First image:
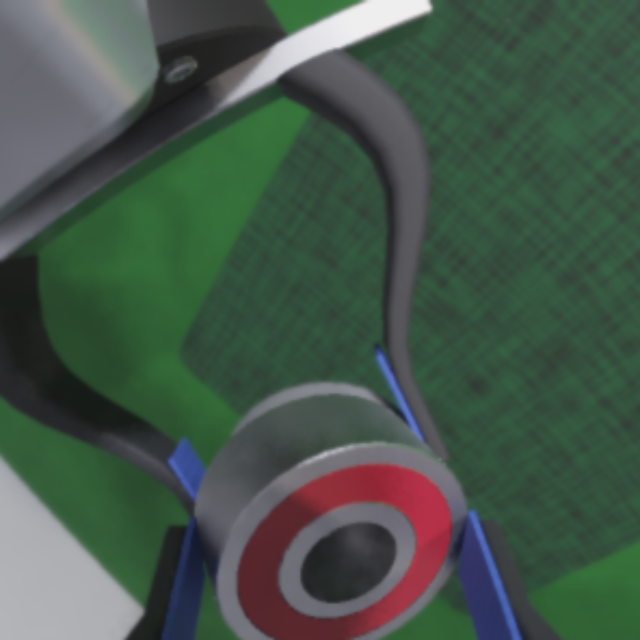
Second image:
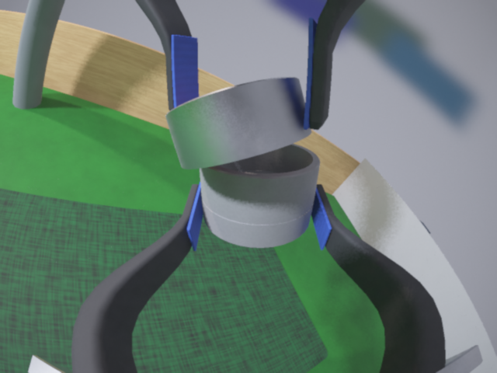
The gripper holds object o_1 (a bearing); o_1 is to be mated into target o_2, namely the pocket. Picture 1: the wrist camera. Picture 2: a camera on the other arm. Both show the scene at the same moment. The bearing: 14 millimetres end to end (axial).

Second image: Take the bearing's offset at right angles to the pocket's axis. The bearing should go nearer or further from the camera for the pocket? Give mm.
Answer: Further, 15.0 mm.

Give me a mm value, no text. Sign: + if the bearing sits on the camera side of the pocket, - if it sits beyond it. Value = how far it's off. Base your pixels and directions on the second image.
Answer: 15.0

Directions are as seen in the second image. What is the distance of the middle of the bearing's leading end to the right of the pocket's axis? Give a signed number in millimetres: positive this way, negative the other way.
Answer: -4.3

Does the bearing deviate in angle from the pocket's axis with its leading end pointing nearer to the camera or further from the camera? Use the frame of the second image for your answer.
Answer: Nearer

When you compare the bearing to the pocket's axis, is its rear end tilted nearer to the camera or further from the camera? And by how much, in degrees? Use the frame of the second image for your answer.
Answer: Further, 7°
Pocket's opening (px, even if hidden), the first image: [329, 554]
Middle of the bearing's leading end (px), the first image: [314, 505]
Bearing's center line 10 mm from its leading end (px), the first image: [339, 547]
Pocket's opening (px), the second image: [259, 152]
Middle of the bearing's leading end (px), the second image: [245, 145]
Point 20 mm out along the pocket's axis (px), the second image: [262, 92]
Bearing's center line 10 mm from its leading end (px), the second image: [235, 109]
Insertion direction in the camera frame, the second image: [-0.02, 0.90, 0.44]
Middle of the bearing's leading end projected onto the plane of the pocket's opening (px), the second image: [245, 168]
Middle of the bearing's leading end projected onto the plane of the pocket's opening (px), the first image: [313, 479]
